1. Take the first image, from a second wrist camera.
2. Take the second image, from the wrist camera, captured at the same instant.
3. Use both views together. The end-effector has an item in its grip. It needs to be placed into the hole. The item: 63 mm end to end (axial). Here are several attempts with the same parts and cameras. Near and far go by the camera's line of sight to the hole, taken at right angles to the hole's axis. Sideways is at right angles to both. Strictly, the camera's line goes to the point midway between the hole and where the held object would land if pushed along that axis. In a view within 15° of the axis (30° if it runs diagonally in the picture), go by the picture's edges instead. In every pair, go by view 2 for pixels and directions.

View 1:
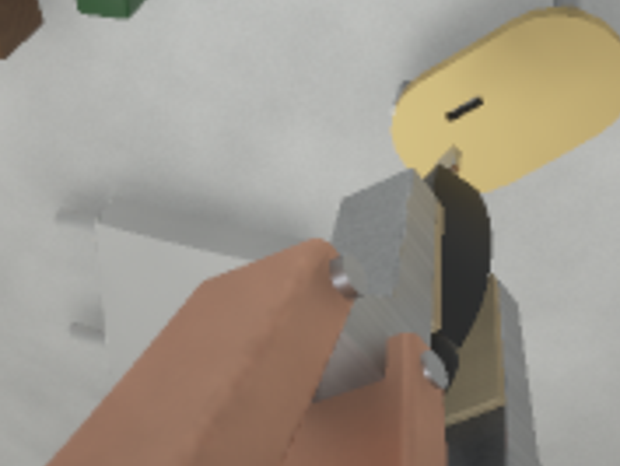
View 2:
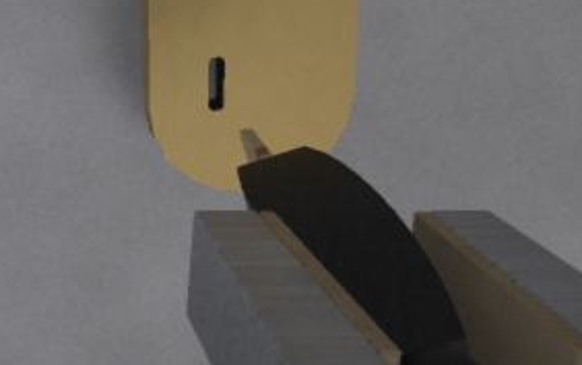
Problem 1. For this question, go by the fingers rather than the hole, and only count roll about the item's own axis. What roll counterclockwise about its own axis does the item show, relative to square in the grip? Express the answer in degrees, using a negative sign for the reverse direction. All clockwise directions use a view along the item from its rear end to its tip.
21
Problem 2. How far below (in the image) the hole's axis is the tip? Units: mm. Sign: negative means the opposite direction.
1.2
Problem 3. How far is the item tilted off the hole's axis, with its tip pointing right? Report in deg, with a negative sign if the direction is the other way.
2
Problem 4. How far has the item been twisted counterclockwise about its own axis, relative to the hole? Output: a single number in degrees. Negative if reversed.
15
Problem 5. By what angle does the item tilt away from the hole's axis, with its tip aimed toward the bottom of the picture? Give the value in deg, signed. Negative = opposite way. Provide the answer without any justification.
1

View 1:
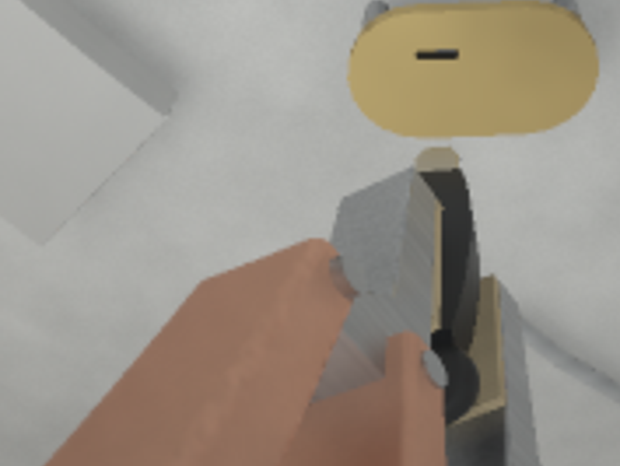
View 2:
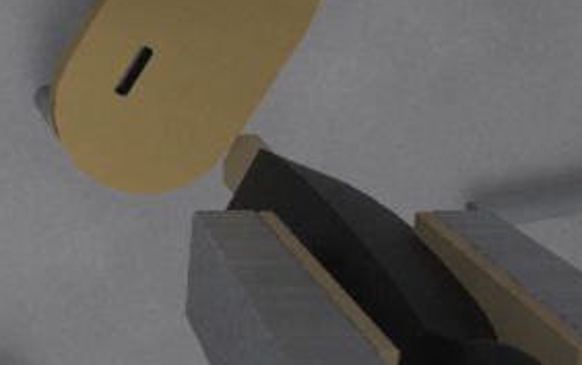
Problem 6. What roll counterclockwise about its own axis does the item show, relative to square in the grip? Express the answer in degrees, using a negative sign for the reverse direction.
-23
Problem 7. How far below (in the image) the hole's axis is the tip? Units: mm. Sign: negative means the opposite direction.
2.9
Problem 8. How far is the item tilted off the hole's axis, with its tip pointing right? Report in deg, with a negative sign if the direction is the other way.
1
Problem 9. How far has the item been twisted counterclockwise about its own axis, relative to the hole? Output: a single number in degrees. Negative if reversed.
6
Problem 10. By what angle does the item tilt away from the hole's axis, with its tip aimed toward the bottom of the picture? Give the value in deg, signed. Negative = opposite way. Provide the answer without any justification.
-2

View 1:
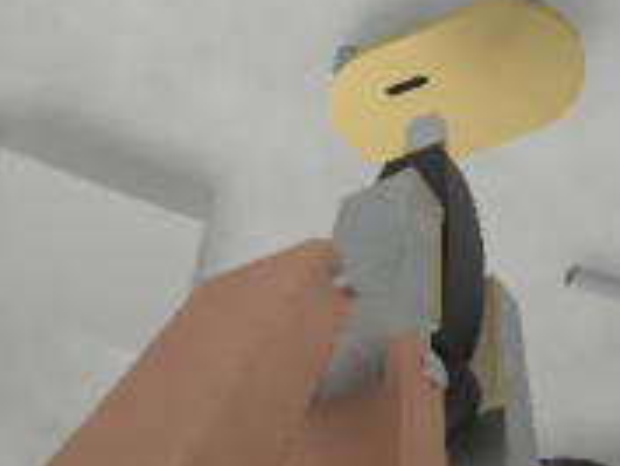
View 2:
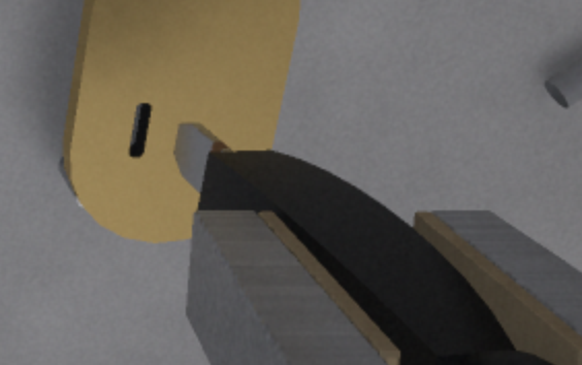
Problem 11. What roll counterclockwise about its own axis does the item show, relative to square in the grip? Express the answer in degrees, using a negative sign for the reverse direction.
-4
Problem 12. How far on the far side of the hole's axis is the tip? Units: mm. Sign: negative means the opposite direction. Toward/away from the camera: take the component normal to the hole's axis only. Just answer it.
-3.1
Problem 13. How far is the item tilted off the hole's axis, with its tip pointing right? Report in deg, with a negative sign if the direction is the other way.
-5
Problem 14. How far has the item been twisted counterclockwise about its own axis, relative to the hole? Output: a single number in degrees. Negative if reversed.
0
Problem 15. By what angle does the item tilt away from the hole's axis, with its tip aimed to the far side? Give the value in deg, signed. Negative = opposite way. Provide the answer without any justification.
-6

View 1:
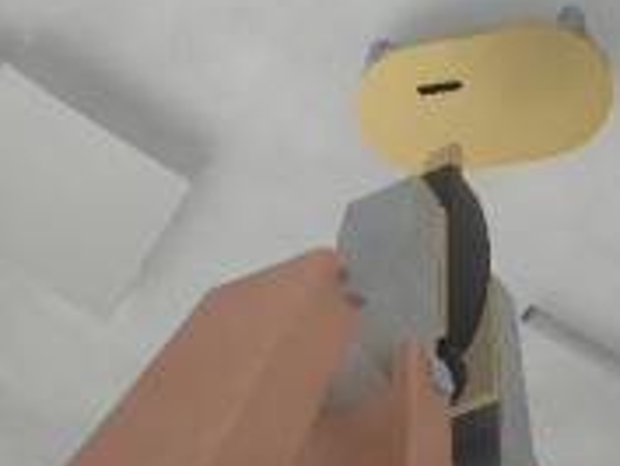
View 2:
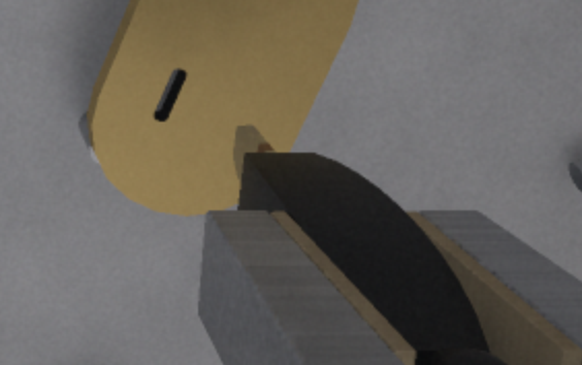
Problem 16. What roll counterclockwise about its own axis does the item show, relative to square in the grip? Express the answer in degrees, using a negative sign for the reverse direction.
0
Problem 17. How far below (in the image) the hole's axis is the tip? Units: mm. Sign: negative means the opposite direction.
-0.1
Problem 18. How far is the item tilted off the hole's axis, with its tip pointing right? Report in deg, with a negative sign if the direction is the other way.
-2
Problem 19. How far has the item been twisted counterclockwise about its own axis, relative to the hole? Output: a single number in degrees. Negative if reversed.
18
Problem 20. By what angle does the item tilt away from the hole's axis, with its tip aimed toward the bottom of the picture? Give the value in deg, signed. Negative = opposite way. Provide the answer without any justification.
-1

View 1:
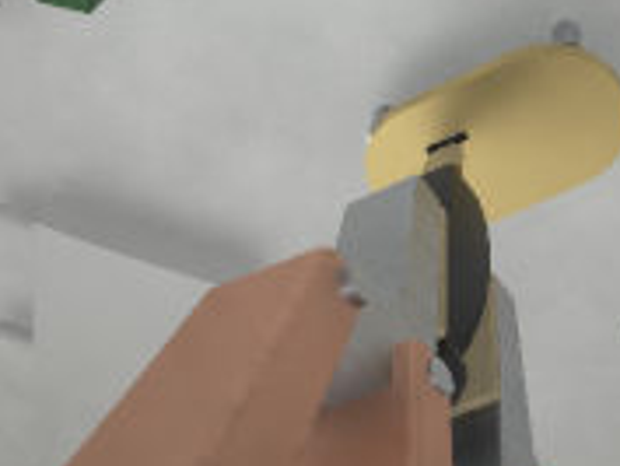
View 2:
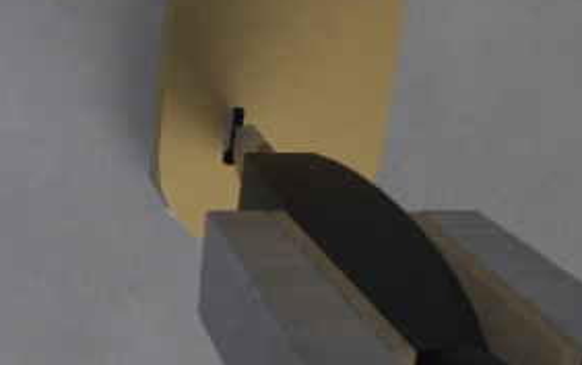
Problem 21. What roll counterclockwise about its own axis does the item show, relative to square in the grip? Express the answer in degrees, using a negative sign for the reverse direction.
0
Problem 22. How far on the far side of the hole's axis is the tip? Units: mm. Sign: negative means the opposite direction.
0.0
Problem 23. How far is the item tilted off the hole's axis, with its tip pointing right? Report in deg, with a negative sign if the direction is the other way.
0
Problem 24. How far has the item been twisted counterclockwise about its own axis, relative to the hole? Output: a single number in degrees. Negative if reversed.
0
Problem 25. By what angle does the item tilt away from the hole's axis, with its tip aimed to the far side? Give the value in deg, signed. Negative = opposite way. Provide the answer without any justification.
0
